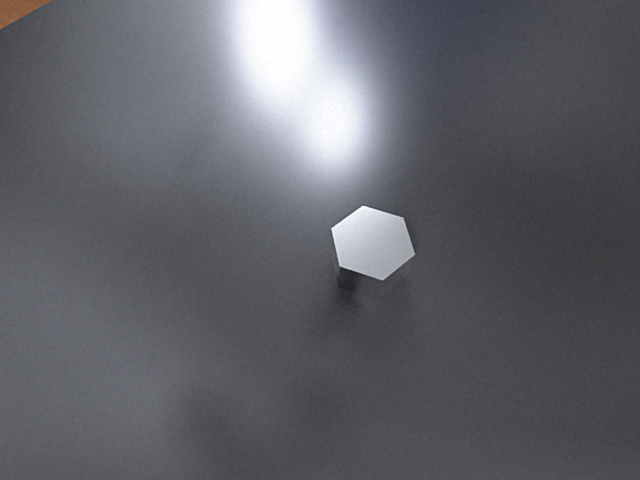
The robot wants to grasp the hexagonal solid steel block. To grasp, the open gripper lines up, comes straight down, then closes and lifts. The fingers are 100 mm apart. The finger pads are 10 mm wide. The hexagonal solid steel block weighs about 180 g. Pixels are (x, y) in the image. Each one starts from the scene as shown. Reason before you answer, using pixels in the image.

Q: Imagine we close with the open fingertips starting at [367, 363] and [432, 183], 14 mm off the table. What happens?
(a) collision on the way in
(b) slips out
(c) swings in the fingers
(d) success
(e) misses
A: Way in: clear.
The fingers overlap it by 9 mm from their tips.
They meet a corner or a slope.
That's too steep for friction to hold.
Answer: b

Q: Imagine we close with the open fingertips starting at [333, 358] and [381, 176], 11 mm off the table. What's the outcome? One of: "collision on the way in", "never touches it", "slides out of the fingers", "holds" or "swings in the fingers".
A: Way in: clear.
The fingers overlap it by 11 mm from their tips.
Width at the pads: 34 mm
Once gripped, the pads press on it head-on.
Weight: about 180 g
Center of mass: [370, 252], 4 mm horizontally from the middle of where it's gripped
The pads can hold that.
Answer: holds

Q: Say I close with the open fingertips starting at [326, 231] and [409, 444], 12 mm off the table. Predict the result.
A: Way in: clear.
The fingers overlap it by 11 mm from their tips.
They only catch its edge, so the first finger pushes it aside.
Answer: A finger catches its edge, and pushes it aside.

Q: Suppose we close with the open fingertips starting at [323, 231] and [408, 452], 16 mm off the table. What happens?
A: Way in: clear.
The fingers overlap it by 6 mm from their tips.
They only catch its edge, so the first finger pushes it aside.
Answer: A finger catches its edge, and pushes it aside.

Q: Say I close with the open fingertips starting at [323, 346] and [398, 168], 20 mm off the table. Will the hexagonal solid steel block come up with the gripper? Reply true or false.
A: Way in: clear.
The fingers overlap it by 3 mm from their tips.
Width at the pads: 34 mm
Once gripped, the pads press on it head-on.
Weight: about 180 g
Center of mass: [370, 252], 2 mm horizontally from the middle of where it's gripped
The pads can hold that.
Answer: true

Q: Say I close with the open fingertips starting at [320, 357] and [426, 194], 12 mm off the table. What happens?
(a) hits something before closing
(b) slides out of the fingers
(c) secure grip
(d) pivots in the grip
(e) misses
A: Way in: clear.
The fingers overlap it by 11 mm from their tips.
Width at the pads: 35 mm
Once gripped, the pads press on it about 5° from head-on.
Weight: about 180 g
Center of mass: [370, 252], 8 mm horizontally from the middle of where it's gripped
The pads can hold that.
Answer: c

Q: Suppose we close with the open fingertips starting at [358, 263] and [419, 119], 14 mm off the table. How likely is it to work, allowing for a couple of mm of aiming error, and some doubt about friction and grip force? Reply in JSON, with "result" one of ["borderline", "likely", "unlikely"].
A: Way in: a finger hits the hexagonal solid steel block at [370, 259].
Answer: {"result": "unlikely"}

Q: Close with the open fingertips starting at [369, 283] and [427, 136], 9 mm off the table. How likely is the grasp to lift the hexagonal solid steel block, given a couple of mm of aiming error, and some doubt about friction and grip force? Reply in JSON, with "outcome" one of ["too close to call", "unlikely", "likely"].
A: Way in: a finger hits the hexagonal solid steel block at [383, 275].
Answer: {"outcome": "unlikely"}
